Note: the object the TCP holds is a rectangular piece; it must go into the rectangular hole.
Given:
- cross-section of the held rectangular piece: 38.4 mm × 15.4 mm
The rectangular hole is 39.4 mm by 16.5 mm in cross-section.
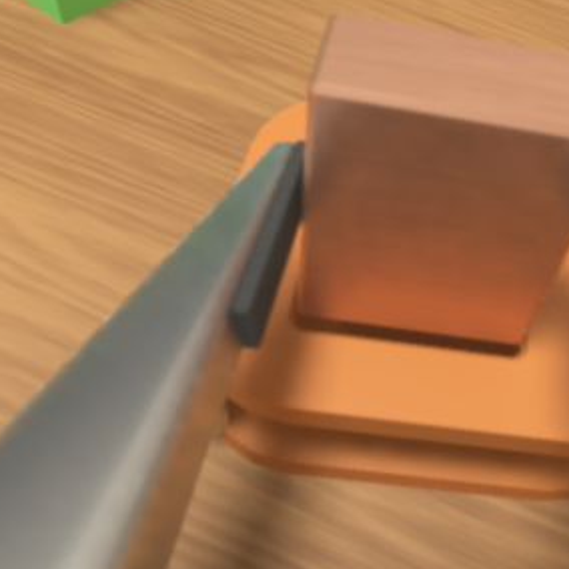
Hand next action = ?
It's lined up and straight, so guide it straight in.
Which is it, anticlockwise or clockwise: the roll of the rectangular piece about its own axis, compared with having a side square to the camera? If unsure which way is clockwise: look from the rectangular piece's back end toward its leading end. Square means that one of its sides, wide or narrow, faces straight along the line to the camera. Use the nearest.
Anticlockwise
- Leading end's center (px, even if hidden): (415, 292)
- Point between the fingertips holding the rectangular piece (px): (447, 160)
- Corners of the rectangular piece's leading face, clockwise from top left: (319, 244), (515, 274), (516, 341), (303, 312)
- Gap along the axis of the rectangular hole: 1.7 mm
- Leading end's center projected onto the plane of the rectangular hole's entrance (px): (414, 297)
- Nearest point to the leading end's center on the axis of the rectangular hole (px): (415, 292)
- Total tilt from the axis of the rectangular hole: 0°
